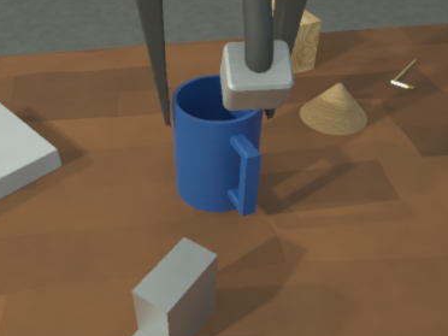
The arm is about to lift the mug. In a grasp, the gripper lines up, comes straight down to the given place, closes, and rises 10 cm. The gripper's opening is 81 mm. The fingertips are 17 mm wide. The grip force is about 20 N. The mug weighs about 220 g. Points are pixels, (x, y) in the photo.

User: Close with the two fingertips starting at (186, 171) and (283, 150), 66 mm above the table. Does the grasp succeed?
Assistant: Yes.
